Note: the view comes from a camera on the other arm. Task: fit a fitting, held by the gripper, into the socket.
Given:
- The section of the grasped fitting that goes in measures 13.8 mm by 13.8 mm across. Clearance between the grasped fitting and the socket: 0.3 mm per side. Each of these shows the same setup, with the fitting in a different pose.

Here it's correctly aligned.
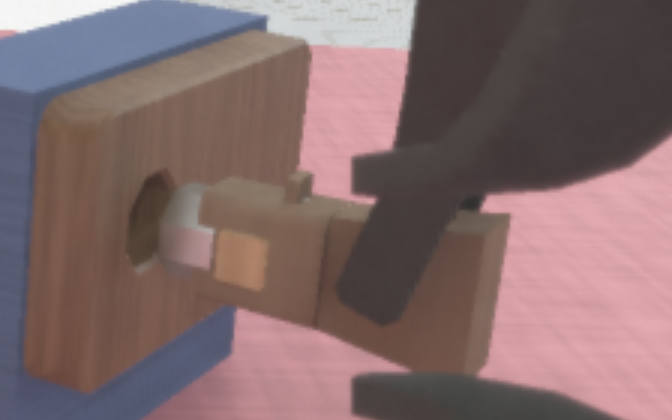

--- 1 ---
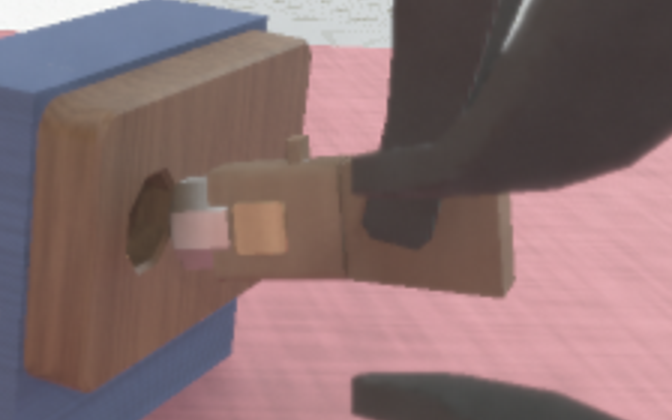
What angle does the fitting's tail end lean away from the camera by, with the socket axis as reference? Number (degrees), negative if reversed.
4

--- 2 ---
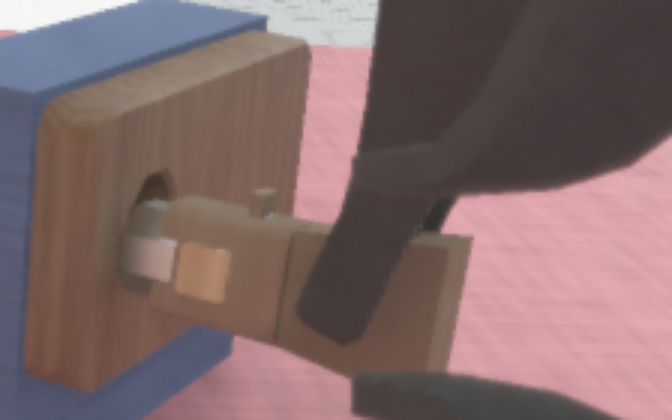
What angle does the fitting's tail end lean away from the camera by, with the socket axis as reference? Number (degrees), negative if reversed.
1

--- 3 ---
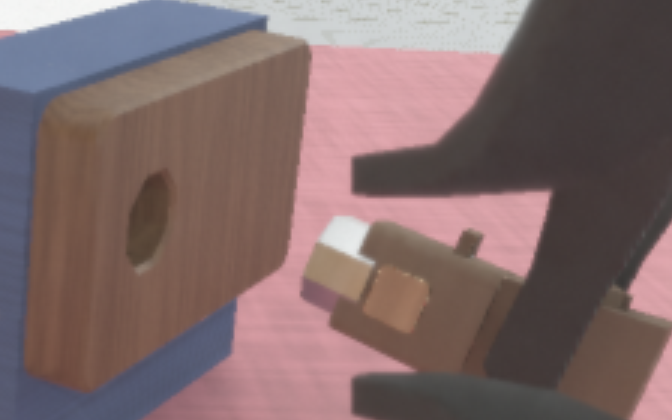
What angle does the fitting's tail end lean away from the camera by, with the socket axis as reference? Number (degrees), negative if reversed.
4

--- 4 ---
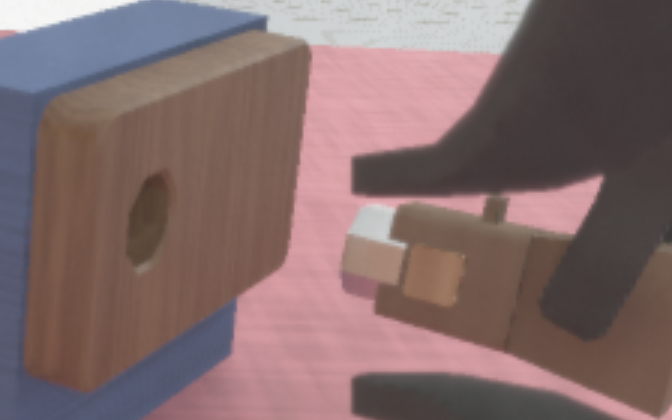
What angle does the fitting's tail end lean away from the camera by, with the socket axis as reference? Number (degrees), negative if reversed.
1

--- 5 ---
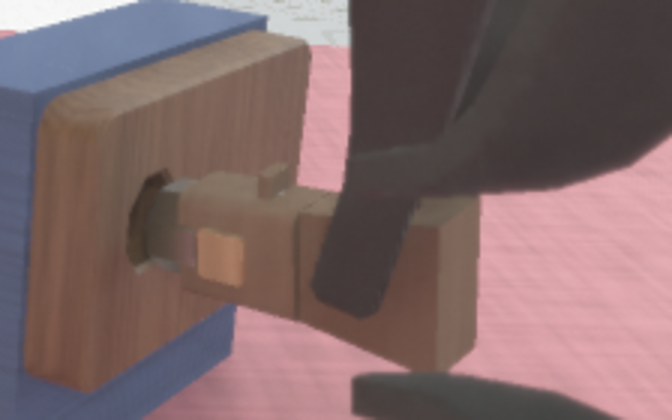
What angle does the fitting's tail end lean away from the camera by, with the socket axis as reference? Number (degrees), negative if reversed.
-9

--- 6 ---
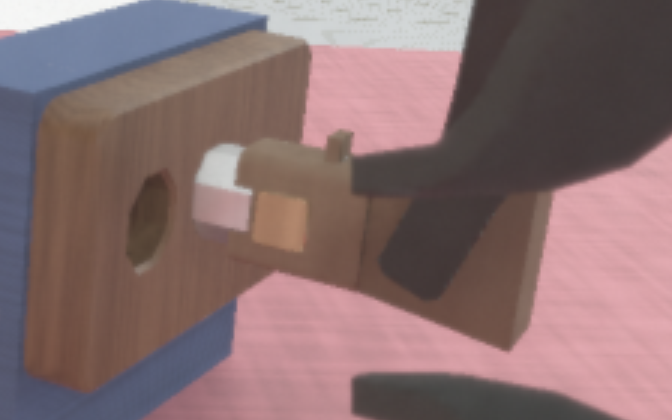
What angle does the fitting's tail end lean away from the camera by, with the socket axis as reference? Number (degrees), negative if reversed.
3

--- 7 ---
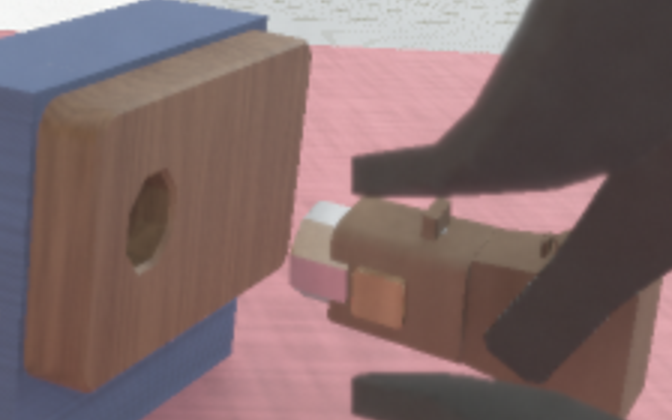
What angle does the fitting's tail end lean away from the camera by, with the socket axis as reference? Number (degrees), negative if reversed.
-2
